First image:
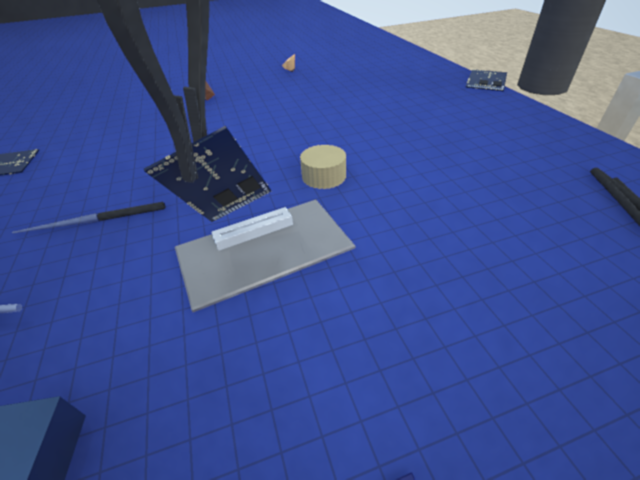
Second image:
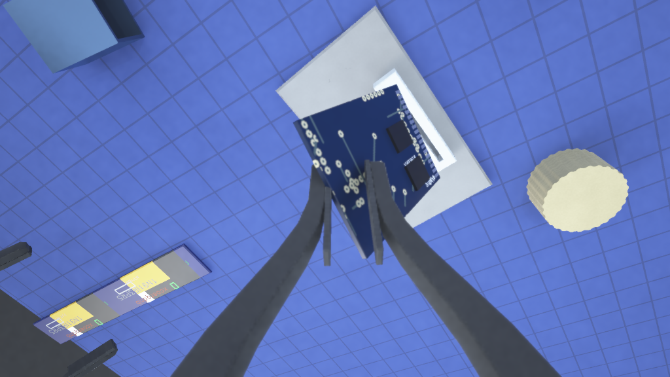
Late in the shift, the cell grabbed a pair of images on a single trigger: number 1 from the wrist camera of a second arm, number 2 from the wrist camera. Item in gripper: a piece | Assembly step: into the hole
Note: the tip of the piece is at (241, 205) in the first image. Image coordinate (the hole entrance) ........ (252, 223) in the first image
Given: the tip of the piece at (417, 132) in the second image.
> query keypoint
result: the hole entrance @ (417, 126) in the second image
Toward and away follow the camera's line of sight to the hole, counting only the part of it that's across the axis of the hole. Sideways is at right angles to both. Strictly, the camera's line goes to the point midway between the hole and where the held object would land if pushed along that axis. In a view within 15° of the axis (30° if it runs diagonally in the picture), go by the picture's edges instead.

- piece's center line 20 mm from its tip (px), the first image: (226, 190)
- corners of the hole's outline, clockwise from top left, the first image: (219, 233), (281, 212), (283, 214), (220, 235)
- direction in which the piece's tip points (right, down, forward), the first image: [0.19, 0.31, 0.93]
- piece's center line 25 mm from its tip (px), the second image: (388, 151)
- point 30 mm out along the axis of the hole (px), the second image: (428, 156)
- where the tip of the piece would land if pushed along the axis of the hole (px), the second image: (412, 119)
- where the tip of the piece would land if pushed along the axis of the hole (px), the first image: (246, 225)
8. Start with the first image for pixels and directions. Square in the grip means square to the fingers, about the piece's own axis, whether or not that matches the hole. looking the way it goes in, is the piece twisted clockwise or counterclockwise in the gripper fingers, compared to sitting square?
counterclockwise
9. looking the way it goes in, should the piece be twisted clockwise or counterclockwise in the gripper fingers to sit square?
clockwise
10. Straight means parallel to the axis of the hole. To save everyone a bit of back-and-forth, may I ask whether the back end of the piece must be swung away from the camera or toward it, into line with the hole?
Away
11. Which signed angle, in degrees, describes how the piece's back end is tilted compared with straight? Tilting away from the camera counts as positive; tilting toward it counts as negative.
-25°
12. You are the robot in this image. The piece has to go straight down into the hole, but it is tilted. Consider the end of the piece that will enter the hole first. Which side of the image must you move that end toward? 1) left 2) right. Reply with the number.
1
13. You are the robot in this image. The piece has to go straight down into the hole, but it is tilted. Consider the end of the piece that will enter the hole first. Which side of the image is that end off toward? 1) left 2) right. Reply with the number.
2
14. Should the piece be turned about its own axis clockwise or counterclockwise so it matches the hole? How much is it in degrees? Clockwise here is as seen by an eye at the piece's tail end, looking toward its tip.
5 degrees counterclockwise
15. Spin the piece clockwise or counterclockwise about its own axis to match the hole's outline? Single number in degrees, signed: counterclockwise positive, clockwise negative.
5
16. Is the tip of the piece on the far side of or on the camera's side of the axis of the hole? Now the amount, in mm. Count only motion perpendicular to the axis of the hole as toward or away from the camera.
0 mm
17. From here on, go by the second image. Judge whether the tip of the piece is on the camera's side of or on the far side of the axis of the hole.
camera's side
